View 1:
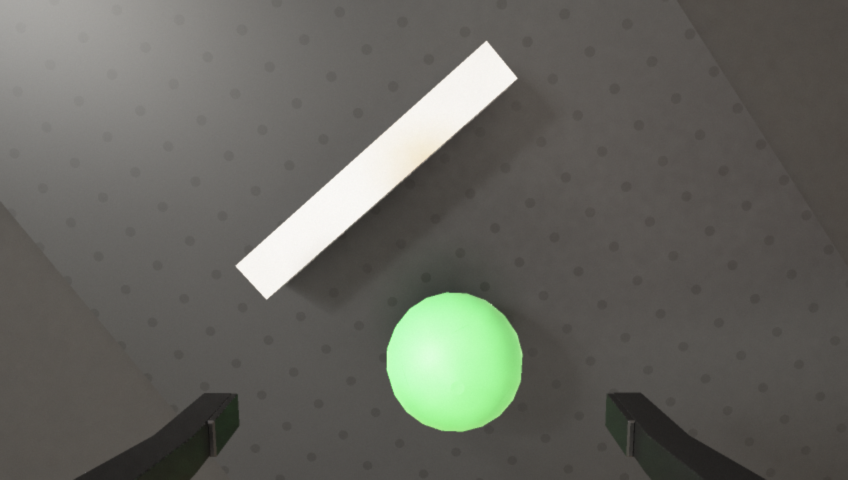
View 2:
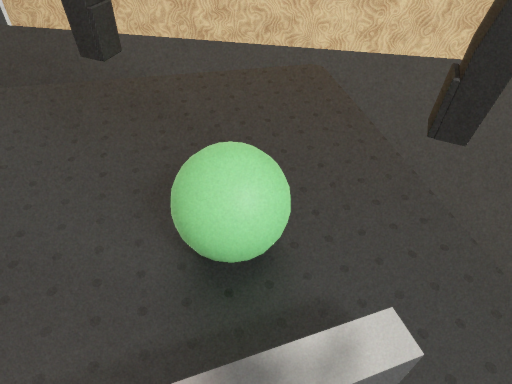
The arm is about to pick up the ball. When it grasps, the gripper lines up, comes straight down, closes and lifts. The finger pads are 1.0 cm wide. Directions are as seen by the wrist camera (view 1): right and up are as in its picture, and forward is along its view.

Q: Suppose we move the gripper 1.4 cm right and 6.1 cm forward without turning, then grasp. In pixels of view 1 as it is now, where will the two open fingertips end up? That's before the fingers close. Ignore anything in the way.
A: [323, 361] and [587, 360]

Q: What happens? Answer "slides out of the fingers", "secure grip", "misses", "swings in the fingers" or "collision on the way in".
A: secure grip

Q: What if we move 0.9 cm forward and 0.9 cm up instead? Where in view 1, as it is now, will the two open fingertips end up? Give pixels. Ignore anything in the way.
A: [249, 370] and [595, 370]

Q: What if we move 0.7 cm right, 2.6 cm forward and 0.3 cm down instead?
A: [285, 394] and [598, 394]

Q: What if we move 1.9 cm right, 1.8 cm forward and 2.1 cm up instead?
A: [313, 328] and [643, 327]
